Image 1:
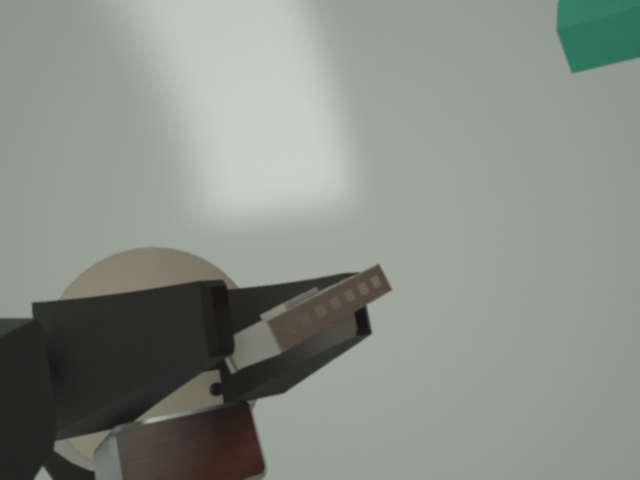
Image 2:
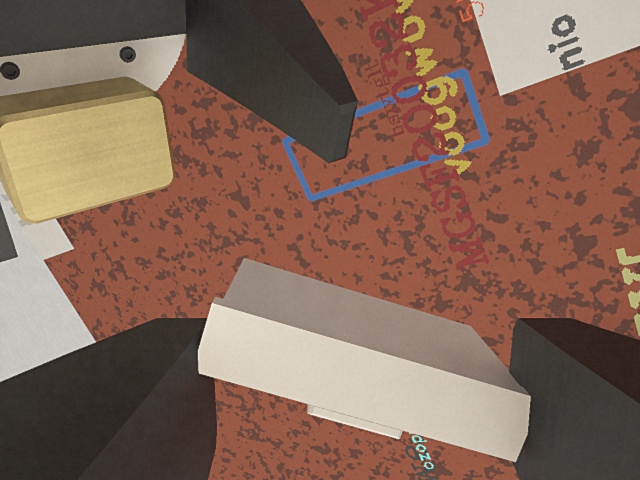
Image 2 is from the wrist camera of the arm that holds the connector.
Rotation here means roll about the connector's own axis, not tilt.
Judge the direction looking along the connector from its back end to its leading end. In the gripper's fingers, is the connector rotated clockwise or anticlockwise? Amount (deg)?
18° clockwise

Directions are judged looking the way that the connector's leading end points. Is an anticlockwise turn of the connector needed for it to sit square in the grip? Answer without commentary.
yes
